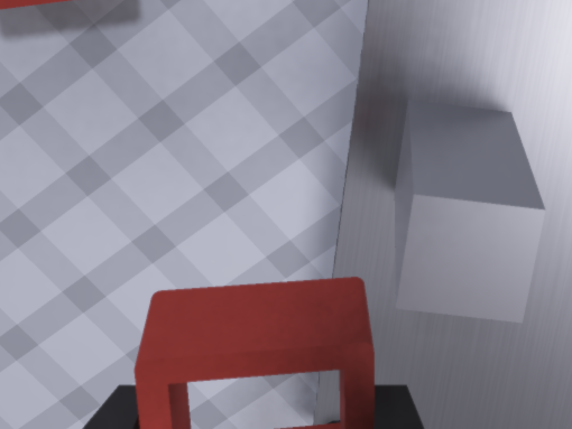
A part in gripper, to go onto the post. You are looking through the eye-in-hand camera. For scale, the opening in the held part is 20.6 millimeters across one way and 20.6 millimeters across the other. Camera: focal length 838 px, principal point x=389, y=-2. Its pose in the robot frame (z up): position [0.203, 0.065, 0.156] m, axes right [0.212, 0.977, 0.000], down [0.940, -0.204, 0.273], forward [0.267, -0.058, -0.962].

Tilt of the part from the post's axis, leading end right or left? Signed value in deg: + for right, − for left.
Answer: -7

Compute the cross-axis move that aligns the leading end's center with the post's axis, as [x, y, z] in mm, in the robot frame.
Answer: [-0.9, 30.1, 0.0]

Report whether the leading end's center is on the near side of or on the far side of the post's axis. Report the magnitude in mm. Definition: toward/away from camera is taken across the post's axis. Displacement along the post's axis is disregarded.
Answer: 8.2 mm to the far side

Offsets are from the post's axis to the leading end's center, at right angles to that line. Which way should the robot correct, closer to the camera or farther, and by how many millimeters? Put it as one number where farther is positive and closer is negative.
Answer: -8.2 mm

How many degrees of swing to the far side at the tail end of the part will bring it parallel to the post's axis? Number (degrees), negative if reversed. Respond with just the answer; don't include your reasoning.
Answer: -1

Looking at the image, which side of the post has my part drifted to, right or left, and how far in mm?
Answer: Left, 29.0 mm

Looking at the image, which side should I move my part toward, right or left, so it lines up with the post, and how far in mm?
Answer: Right, 29.0 mm

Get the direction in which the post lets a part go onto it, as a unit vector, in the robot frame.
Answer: [0.00, 0.00, -1.00]

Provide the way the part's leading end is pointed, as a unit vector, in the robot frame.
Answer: [-0.05, -0.11, -0.99]

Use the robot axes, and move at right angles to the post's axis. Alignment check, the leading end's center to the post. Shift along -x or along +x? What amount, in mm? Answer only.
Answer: 0.9 mm -x

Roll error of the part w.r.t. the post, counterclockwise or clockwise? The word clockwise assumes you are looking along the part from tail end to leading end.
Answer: counterclockwise

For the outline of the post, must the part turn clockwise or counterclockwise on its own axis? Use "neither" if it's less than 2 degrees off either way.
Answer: clockwise

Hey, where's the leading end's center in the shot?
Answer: x=263, y=369

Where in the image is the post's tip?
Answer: x=469, y=260

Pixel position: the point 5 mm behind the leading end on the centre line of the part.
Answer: x=262, y=396

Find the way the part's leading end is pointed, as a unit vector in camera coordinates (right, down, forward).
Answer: [-0.12, -0.30, 0.95]

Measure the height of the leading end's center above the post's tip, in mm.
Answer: 14.8

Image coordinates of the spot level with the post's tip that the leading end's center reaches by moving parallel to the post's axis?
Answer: x=277, y=301

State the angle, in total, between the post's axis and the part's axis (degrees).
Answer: 7
